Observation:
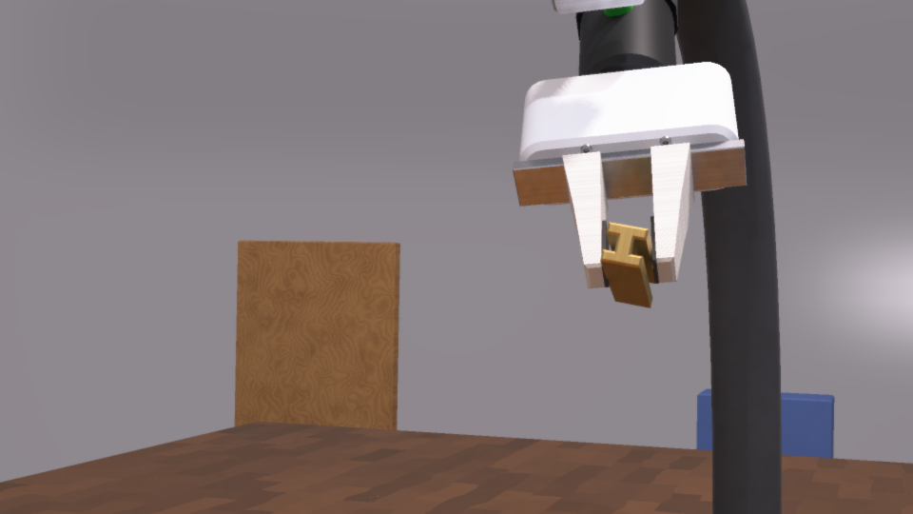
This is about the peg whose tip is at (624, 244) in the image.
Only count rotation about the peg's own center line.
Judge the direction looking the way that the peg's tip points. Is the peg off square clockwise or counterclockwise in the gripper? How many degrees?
Counterclockwise, 16°

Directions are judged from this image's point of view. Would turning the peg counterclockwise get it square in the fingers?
Yes
